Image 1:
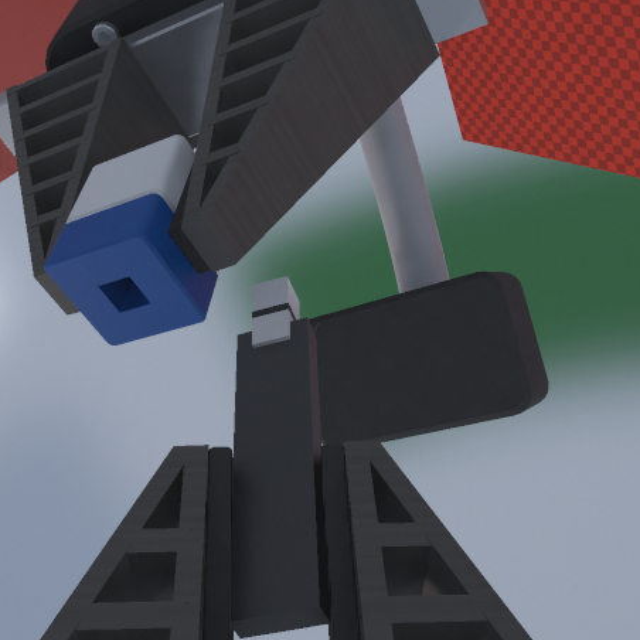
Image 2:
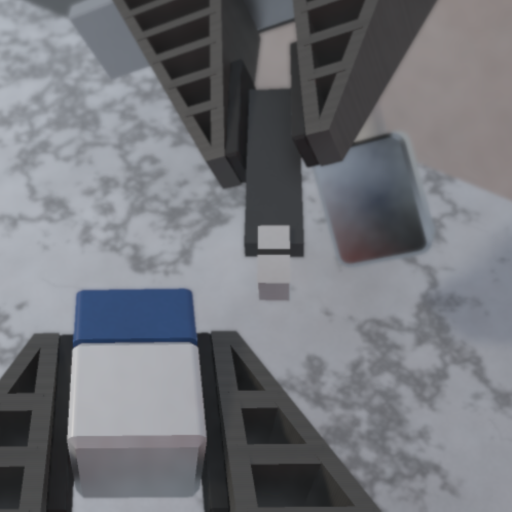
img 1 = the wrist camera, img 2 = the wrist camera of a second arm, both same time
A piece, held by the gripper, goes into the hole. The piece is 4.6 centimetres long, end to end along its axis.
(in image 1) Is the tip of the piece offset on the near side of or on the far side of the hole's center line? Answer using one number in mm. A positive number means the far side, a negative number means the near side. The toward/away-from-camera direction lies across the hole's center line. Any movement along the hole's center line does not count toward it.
-10
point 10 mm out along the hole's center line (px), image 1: [103, 347]

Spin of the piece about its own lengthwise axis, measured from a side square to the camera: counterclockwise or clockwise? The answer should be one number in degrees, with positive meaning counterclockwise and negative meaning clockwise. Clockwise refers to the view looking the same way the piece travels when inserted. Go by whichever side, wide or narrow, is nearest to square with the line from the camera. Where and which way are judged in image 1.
19

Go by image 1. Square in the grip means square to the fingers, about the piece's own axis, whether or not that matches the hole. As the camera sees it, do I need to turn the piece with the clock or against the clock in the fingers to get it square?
with
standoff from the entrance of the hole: 1 mm
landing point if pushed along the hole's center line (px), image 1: [276, 289]
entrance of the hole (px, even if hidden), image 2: [134, 321]

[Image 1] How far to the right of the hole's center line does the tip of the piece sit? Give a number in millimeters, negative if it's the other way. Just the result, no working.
19

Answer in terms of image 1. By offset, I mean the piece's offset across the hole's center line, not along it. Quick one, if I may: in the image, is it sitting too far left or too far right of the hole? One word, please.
right
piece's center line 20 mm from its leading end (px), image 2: [274, 193]
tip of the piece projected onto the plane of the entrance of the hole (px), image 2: [274, 294]
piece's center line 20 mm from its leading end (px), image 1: [277, 410]
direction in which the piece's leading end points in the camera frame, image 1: [0.01, -0.68, 0.74]
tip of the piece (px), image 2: [273, 292]
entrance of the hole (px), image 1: [124, 294]
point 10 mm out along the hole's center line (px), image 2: [133, 271]

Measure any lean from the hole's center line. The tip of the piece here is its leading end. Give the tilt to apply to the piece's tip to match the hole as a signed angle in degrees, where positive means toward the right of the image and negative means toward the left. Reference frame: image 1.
+9°

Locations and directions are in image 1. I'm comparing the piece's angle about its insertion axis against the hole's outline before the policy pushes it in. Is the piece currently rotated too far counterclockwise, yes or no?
No.

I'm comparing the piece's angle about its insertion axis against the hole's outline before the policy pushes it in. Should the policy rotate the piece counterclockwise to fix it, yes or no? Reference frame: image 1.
Yes.

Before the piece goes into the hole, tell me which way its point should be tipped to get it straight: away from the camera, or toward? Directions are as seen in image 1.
Toward

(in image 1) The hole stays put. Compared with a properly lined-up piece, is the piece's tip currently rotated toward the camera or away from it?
The tip is rotated 3° away from the camera.
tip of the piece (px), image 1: [276, 292]

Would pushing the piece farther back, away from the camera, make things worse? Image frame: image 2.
No
